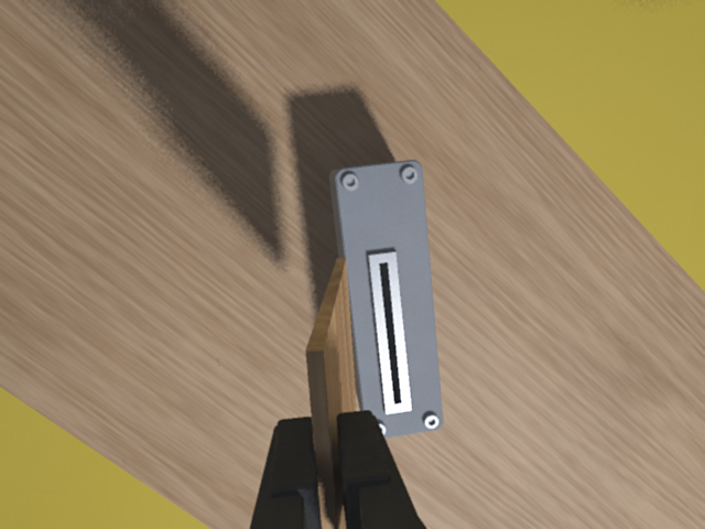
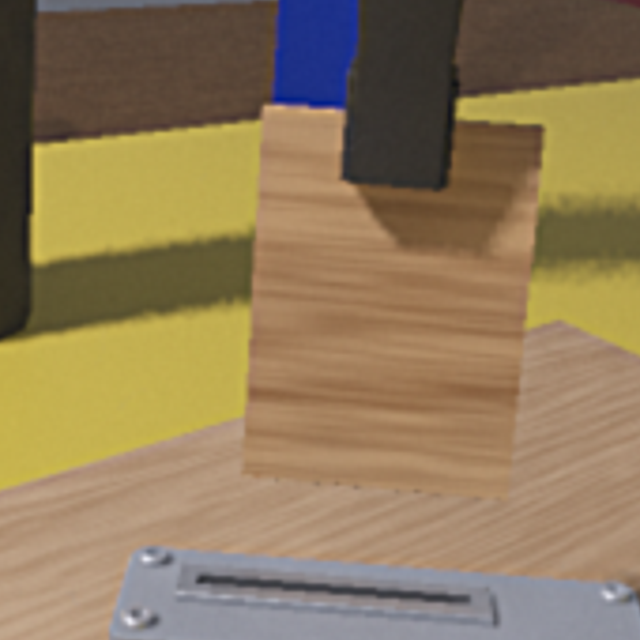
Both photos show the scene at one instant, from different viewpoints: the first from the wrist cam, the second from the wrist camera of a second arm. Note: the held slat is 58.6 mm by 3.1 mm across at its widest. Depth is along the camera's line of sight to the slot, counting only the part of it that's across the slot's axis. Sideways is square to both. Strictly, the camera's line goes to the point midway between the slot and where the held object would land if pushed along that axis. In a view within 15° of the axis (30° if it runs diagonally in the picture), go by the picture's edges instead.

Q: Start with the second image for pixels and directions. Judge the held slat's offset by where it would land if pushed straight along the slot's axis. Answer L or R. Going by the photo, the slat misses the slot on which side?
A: R
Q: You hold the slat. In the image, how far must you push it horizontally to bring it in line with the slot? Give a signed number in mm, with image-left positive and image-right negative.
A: +6.4 mm
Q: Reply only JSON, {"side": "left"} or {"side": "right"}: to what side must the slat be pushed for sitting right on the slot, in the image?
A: {"side": "left"}
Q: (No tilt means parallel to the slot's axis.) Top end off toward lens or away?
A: away
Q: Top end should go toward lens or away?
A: toward
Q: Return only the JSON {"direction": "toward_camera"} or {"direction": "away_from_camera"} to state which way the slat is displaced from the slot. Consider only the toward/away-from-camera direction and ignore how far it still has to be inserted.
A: {"direction": "away_from_camera"}
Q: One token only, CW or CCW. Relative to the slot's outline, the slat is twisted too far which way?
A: CW
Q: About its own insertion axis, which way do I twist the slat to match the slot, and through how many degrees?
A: Counterclockwise, through 3 degrees.
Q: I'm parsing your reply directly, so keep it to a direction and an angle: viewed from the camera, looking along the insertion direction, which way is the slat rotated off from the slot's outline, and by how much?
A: clockwise 3°
